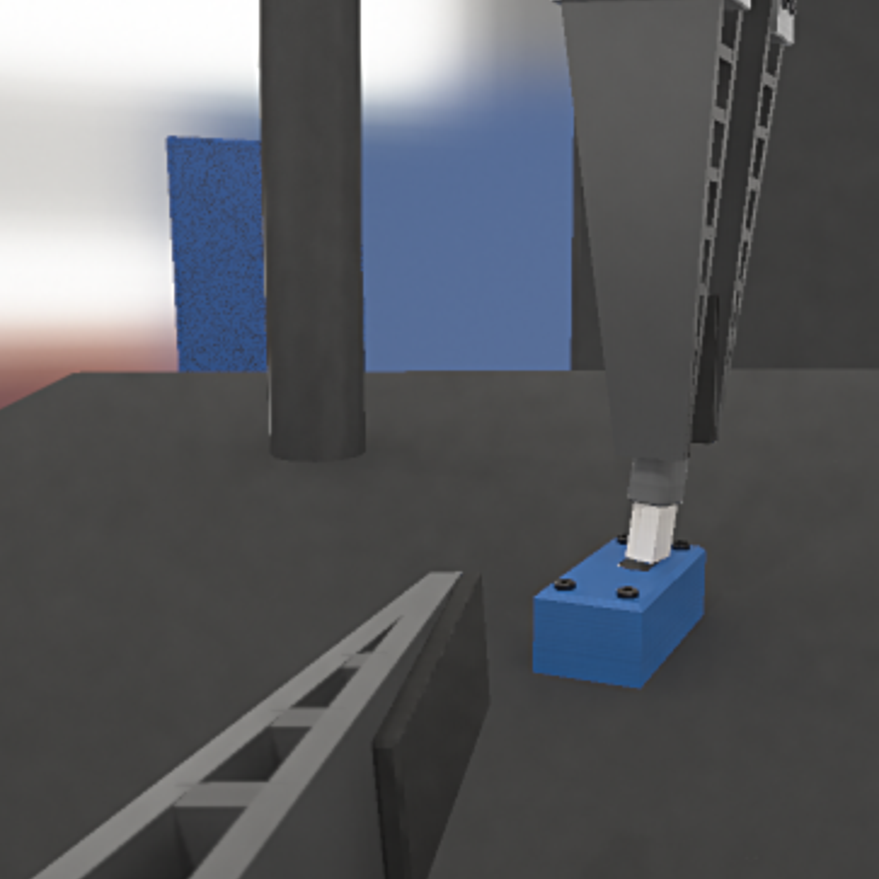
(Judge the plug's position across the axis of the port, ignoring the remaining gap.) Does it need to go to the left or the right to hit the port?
left
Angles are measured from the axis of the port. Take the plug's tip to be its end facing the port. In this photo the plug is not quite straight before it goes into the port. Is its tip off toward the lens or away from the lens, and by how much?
Toward the lens, 6°
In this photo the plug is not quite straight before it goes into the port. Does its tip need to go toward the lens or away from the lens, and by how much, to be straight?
Away from the lens, 6°
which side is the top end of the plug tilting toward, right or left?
right
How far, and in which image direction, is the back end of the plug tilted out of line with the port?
7° to the right
